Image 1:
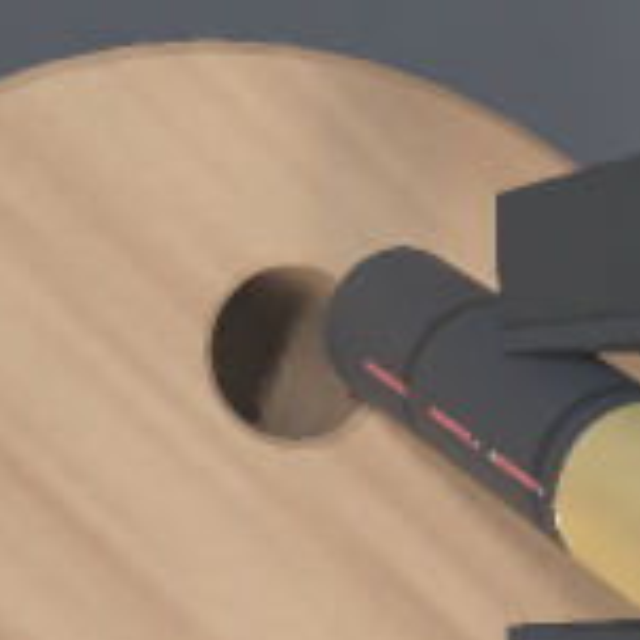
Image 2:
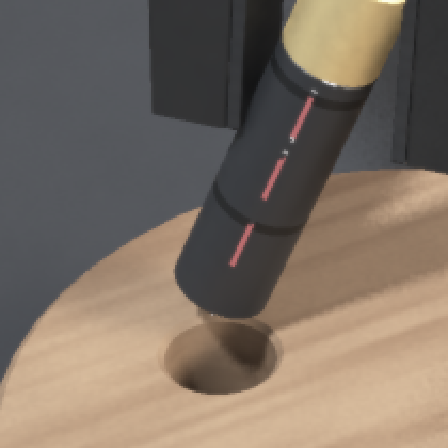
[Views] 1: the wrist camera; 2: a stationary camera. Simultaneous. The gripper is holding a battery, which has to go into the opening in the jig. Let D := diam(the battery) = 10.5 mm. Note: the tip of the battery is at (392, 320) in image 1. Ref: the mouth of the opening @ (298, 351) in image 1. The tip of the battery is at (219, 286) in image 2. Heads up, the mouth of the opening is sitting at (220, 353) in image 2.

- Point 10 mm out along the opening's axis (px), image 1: (346, 342)
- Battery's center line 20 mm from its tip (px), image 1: (532, 417)
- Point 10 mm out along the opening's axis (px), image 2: (217, 279)
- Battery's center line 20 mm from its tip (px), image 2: (286, 146)
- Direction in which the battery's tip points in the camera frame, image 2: [-0.39, 0.69, 0.61]
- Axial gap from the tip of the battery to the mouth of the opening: 4.6 mm
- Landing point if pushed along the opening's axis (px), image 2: (221, 319)
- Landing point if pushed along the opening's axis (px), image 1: (370, 325)

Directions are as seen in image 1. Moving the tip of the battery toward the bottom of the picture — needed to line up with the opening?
Yes

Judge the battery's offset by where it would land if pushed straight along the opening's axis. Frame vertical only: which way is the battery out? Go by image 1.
Toward the top

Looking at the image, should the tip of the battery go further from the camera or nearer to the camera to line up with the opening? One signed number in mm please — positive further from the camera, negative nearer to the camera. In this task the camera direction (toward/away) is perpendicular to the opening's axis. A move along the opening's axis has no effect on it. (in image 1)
-5.4

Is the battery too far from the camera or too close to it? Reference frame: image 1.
Too far from the camera, by 5.4 mm.

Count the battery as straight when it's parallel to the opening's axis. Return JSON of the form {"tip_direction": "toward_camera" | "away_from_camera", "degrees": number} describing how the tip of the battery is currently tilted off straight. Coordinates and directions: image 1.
{"tip_direction": "toward_camera", "degrees": 3}

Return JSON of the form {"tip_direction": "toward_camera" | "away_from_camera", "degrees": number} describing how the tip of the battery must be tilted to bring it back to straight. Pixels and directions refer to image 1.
{"tip_direction": "away_from_camera", "degrees": 3}

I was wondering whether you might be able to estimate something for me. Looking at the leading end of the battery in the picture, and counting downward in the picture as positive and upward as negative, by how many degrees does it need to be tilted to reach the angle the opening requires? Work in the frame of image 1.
+22°

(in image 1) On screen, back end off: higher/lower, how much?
Lower, 22°

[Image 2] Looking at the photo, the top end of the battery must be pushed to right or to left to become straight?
left

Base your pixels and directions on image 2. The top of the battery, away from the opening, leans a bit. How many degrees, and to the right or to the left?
22° to the right
